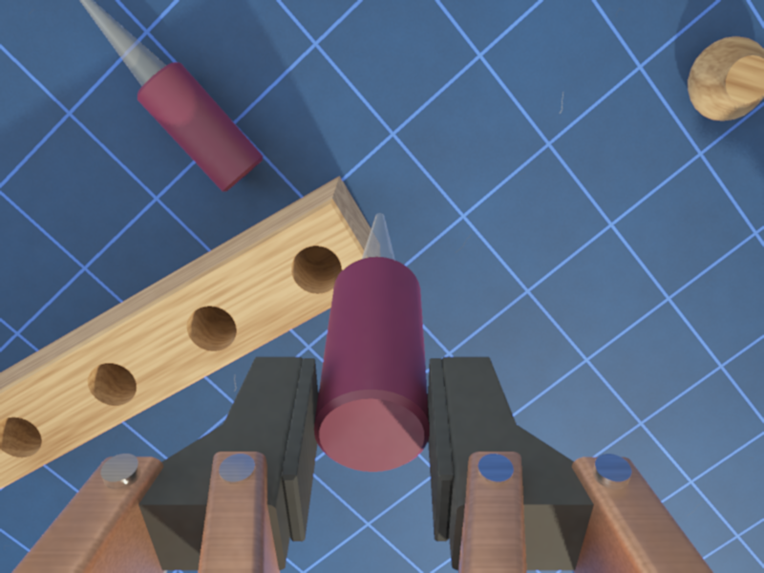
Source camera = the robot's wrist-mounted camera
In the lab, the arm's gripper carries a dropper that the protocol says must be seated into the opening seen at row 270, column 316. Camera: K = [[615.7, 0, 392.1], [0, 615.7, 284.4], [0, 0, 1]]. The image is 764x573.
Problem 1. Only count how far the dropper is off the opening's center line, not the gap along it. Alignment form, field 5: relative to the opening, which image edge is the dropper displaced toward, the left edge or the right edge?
Right edge

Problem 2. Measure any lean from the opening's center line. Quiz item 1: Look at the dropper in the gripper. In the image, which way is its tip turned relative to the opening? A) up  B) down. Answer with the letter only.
A

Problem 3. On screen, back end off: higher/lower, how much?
Lower, 15°

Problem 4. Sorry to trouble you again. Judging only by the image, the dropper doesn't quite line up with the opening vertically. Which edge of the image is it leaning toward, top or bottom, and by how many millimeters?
Top, 21.8 mm

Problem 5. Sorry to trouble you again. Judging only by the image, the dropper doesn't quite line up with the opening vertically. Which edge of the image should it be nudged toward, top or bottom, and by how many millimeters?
Bottom, 21.8 mm

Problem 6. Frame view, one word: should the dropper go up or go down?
down

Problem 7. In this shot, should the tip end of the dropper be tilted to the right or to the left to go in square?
It should be tilted to the left.
